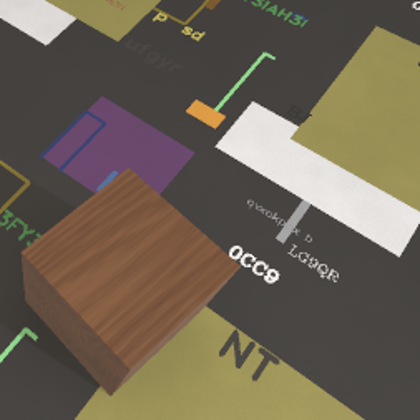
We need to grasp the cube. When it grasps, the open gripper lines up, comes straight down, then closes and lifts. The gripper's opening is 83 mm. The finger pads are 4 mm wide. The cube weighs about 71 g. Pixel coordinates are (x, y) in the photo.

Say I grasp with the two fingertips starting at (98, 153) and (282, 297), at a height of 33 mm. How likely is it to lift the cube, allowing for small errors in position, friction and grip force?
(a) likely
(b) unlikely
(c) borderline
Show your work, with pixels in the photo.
Way in: clear.
Between the pads: nothing. They close 5 mm to the side of it.
Answer: b
